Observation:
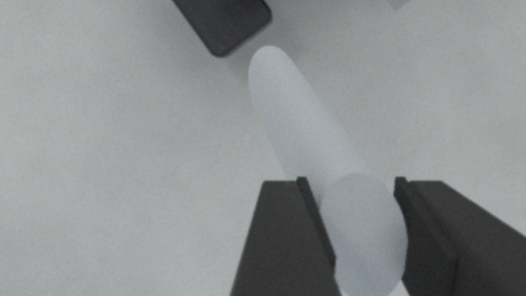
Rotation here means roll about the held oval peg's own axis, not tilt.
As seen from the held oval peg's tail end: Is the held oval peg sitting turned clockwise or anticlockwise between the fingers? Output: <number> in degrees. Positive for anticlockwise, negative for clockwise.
16
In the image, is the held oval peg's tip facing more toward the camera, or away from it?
away
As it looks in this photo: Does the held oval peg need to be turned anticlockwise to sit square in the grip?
no
